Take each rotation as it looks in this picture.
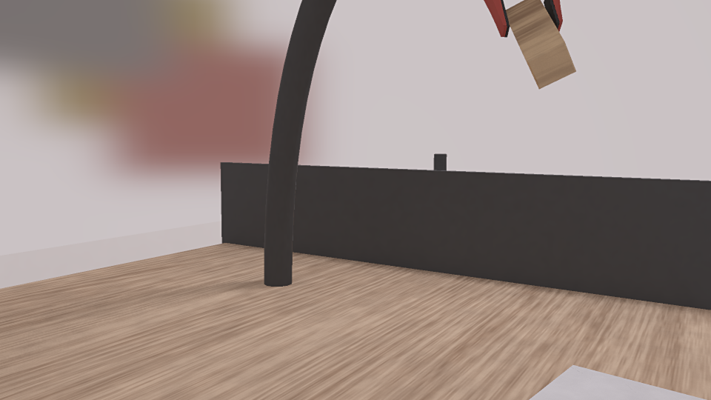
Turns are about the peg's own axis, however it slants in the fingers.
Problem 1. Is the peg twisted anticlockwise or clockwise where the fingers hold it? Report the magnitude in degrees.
anticlockwise, 28 degrees
